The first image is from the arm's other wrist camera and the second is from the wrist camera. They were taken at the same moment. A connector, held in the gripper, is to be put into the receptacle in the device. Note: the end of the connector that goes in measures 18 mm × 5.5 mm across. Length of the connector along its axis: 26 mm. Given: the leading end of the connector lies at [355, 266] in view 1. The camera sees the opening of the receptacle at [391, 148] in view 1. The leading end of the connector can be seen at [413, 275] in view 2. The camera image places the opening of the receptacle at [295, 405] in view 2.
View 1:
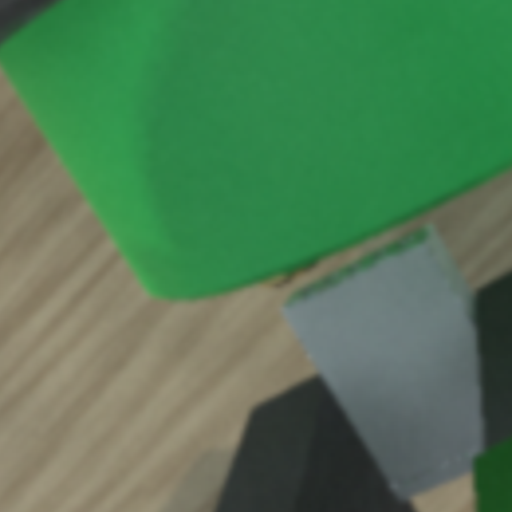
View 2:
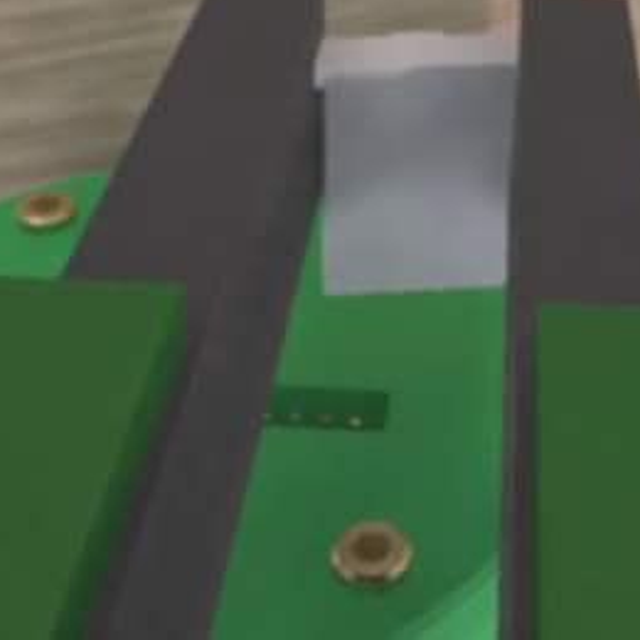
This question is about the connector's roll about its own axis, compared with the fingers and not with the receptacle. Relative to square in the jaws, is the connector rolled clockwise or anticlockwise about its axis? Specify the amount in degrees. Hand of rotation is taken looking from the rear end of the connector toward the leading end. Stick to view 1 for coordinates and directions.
Anticlockwise, 10 degrees

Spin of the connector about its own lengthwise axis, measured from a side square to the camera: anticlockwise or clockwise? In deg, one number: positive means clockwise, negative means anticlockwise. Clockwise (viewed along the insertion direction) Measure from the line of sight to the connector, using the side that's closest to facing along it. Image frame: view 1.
-21

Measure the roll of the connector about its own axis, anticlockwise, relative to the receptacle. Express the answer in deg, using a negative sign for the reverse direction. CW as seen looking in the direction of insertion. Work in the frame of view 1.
11

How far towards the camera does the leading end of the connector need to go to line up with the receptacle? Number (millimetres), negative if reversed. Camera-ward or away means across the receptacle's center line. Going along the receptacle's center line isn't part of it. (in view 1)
9.8

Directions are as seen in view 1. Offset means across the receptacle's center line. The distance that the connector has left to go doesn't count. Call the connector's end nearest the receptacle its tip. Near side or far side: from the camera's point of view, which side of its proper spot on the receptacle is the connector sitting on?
Far side
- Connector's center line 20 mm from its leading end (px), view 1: [447, 419]
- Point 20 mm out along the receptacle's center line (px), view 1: [491, 319]
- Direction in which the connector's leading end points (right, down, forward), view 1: [-0.50, -0.83, -0.24]
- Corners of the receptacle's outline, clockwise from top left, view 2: [209, 379], [391, 391], [384, 433], [194, 420]
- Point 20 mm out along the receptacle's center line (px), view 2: [292, 237]
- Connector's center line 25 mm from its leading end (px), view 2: [420, 56]
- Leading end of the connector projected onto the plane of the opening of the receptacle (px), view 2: [410, 356]
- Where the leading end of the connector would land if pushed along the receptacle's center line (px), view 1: [305, 182]
